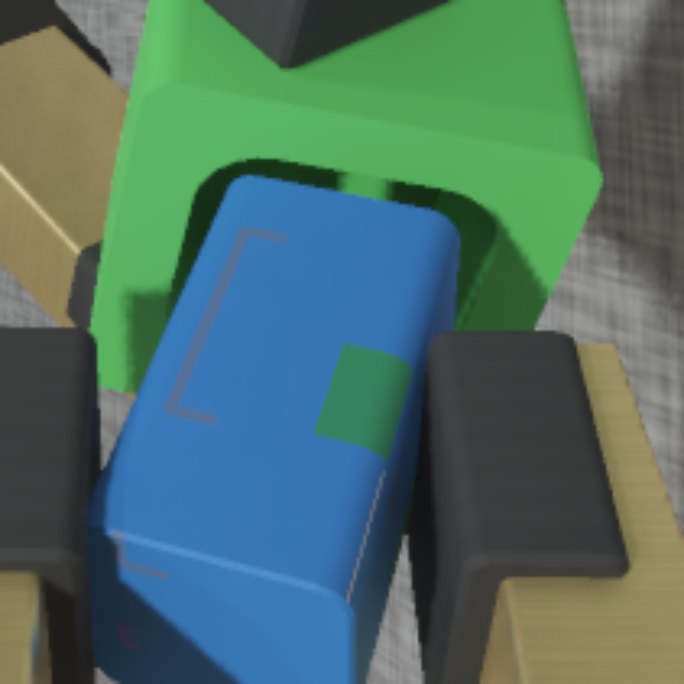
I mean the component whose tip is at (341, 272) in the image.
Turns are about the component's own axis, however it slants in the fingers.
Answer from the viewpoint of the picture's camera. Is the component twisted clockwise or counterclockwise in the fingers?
counterclockwise
